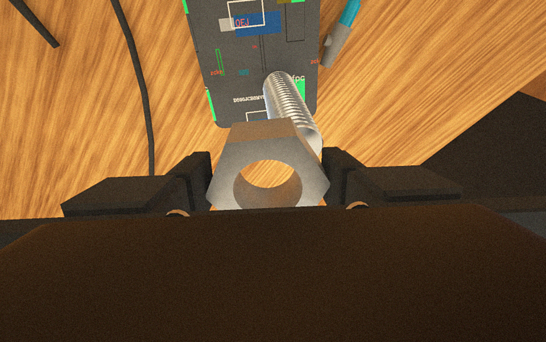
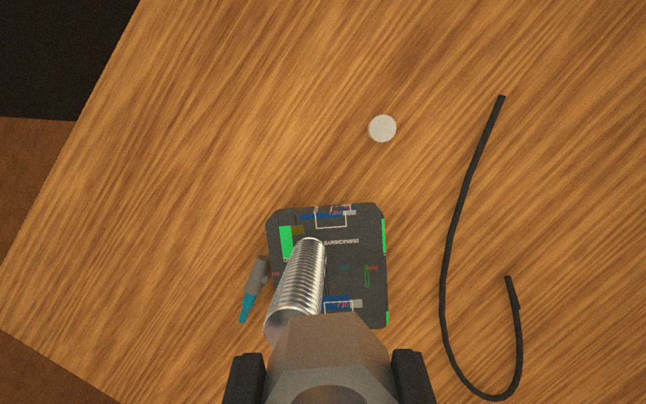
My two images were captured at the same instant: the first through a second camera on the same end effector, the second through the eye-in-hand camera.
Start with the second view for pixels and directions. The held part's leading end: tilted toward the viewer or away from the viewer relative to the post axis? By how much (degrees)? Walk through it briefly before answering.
Leading end at [327, 353]
10 mm back along its center line: [328, 378]
If it were straight, that would be at [326, 375]
The difference has a component of 3.7 px away from the viewer
At about 2.46 px/mm, that's 3.7 / 2.46 = 1.5 mm
Its tail end leans asin(1.5 / 10) = 9° that way, so its leading end points toward the viewer
Final answer: toward, 9°
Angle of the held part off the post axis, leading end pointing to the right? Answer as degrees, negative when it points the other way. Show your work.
Leading end at [327, 353]
10 mm back along its center line: [328, 378]
If it were straight, that would be at [326, 375]
The difference has a component of 2.4 px to the right
At about 2.95 px/mm, that's 2.4 / 2.95 = 0.8 mm
Its tail end leans asin(0.8 / 10) = 5° that way, so its leading end points to the left
Final answer: -5
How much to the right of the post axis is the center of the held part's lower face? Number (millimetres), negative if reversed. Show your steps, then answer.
Leading end at [327, 353], post at [289, 331]
Gap along the axis ≈ 10.9 mm
Pushed straight on, it lands at [328, 333]
Its miss has a component of 38.5 px to the right
Scale that way ≈ 2.42 px/mm
Offset = 38.5 / 2.42 = 15.9 mm
Final answer: 15.9
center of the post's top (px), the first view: [299, 148]
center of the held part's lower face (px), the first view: [266, 163]
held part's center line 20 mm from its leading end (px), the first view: [267, 190]
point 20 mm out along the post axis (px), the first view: [308, 175]
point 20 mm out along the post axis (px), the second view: [279, 371]
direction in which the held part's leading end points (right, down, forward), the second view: [-0.01, -0.37, 0.93]
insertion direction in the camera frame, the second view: [0.04, -0.22, 0.97]
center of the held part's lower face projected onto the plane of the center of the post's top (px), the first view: [265, 149]
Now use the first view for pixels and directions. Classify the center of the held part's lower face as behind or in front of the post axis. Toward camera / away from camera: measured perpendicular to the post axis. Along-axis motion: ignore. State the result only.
in front
